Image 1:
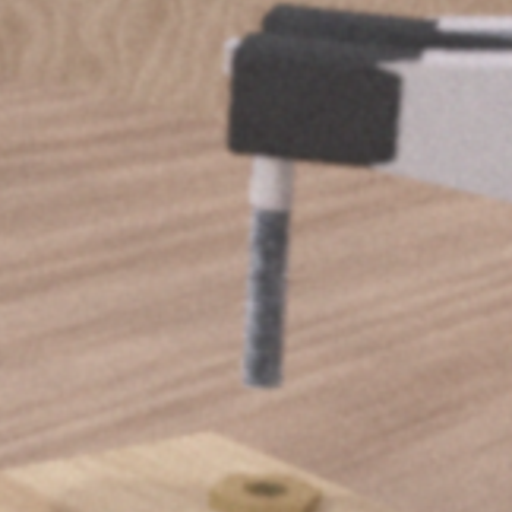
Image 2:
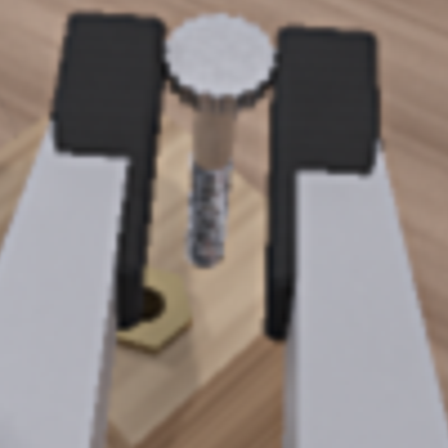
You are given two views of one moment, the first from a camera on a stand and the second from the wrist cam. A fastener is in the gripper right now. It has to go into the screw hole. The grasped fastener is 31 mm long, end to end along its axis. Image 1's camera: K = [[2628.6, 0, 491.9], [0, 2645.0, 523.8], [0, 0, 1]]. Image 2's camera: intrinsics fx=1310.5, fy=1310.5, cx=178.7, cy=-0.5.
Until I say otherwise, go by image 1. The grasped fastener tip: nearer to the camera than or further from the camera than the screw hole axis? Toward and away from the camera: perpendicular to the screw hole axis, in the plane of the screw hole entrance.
Further
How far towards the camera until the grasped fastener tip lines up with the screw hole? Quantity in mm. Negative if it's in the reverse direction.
6
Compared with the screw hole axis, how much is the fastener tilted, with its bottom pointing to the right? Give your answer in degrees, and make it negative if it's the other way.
0.5
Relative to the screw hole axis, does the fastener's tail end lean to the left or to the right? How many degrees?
Left, 0.5 deg
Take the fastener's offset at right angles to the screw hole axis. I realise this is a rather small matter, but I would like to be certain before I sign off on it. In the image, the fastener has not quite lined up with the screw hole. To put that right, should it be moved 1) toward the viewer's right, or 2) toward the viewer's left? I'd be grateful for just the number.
1
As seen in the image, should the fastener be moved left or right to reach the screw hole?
Right
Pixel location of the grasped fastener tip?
(262, 384)
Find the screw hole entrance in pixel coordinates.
(266, 489)
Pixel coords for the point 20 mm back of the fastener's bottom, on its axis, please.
(273, 170)
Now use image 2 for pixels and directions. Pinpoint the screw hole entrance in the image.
(145, 304)
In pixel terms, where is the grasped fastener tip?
(204, 253)
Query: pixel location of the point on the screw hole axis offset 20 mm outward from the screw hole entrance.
(146, 195)
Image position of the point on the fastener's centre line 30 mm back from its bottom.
(219, 61)
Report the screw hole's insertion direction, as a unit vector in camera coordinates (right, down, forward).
[-0.02, 0.69, 0.72]
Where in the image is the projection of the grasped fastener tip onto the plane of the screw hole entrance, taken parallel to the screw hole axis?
(202, 294)
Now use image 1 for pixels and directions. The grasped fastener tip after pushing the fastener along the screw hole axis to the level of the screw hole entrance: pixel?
(256, 467)
